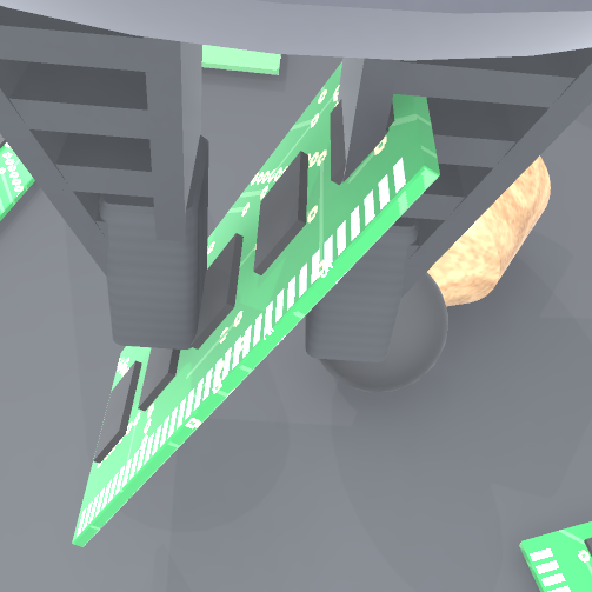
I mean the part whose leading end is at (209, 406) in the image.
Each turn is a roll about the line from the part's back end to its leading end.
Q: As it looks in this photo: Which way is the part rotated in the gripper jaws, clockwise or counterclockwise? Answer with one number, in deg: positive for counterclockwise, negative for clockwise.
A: -27.9
